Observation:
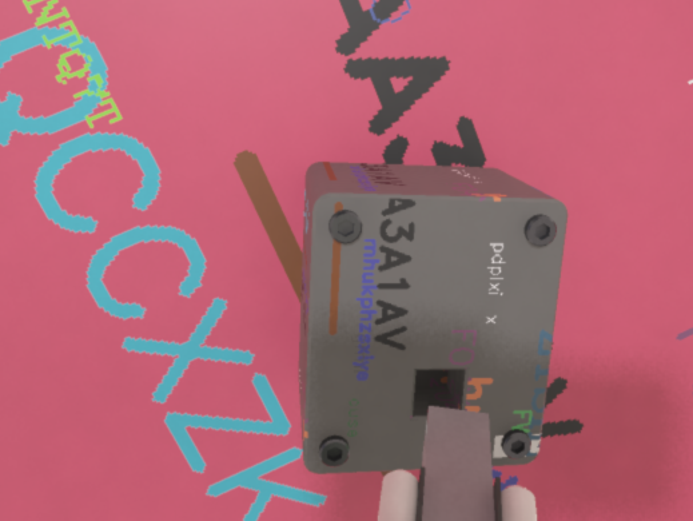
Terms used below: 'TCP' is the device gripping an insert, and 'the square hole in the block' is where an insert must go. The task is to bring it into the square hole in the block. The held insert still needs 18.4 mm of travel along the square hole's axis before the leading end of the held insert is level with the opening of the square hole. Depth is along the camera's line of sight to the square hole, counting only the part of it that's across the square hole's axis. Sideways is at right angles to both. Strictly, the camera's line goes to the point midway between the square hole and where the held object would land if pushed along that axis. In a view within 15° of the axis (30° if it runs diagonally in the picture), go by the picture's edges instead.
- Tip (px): (455, 432)
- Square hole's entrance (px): (439, 394)
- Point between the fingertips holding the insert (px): (454, 506)
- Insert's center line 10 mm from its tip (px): (454, 483)
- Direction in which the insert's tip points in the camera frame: [0.10, -0.39, 0.91]
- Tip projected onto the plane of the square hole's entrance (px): (429, 376)
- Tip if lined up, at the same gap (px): (467, 452)
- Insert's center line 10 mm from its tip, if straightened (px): (473, 472)
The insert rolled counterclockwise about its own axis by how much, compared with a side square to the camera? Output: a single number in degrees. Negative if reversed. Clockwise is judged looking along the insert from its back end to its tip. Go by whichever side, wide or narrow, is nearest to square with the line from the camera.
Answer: -6
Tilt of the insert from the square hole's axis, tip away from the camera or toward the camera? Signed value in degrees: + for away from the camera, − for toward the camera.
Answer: -4
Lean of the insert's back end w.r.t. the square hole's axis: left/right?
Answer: Left
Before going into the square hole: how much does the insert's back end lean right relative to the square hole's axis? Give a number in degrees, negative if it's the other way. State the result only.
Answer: -18
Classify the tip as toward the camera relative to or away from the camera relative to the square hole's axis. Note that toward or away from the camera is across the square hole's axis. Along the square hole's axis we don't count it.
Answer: Toward
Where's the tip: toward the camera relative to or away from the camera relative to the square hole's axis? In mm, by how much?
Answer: Toward, 4.3 mm
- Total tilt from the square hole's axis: 18°
